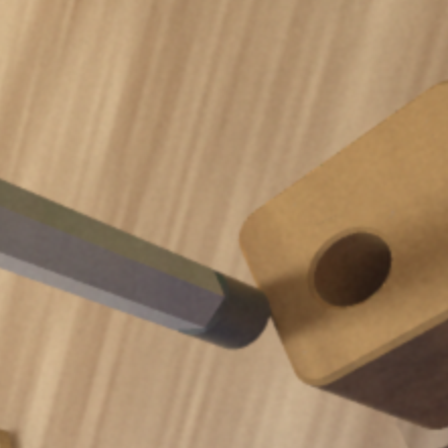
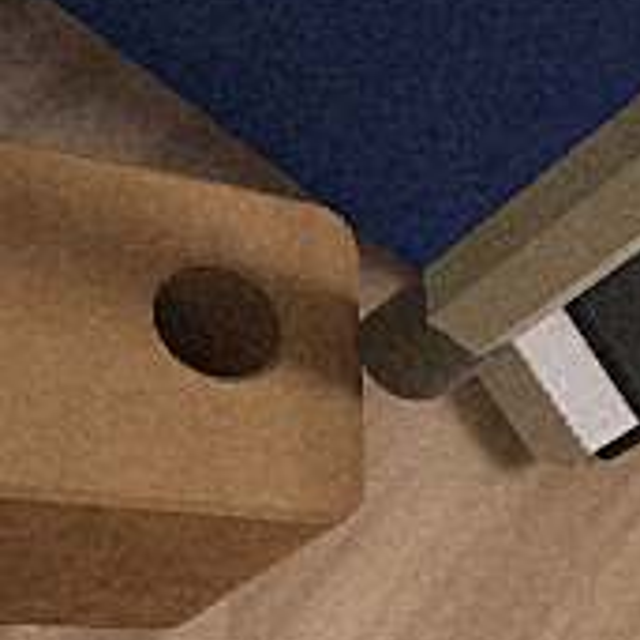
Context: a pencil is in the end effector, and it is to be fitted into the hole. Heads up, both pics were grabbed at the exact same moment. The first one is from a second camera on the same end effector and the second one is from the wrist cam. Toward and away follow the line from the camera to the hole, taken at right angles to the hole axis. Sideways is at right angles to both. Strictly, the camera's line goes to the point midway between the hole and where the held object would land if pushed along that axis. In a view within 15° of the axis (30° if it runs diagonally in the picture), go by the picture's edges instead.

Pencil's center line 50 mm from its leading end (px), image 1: (3, 226)
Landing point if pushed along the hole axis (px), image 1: (247, 321)
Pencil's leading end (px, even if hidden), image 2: (403, 356)
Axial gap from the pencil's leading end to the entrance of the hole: 1.3 mm
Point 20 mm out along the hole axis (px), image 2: (330, 223)
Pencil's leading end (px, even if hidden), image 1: (242, 319)

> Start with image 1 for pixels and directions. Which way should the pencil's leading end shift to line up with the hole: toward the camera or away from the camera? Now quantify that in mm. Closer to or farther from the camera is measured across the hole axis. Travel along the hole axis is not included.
Toward, 8.9 mm

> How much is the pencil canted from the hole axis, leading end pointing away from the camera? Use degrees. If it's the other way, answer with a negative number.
1
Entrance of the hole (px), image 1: (349, 268)
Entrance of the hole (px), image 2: (221, 319)
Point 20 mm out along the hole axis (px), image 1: (267, 226)
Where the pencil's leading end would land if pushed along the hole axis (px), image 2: (396, 361)

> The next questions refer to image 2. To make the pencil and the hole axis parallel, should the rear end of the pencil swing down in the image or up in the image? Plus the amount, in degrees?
Down, 1°

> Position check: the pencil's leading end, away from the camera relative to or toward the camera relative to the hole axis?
Away

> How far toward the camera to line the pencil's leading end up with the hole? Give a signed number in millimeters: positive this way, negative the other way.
9.0
